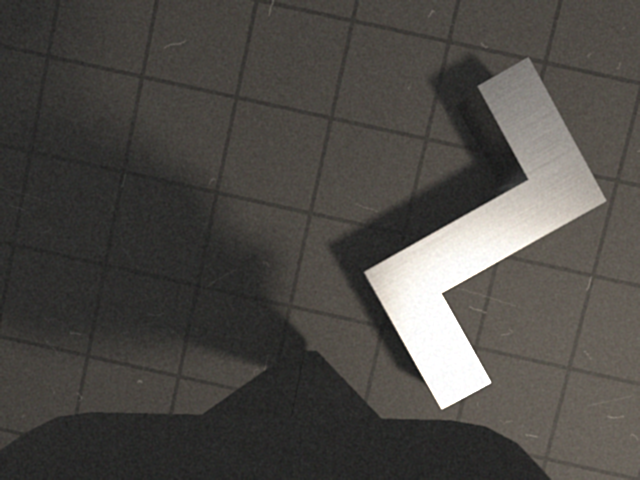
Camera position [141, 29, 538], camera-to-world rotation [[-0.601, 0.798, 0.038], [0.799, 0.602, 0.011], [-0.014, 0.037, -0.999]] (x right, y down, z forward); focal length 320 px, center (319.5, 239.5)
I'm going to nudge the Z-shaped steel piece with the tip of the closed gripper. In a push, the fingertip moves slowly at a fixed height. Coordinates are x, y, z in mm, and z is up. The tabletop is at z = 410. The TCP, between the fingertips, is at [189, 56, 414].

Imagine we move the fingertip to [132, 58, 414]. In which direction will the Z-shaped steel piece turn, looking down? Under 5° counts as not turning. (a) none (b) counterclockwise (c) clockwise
c

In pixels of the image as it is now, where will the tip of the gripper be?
[396, 254]

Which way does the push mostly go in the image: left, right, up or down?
up

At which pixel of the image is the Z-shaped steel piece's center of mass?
[472, 236]

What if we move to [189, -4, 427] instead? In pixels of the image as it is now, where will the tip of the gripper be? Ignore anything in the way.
[166, 280]

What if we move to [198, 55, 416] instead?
[290, 384]

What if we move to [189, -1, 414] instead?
[188, 279]

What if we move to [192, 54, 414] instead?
[297, 371]
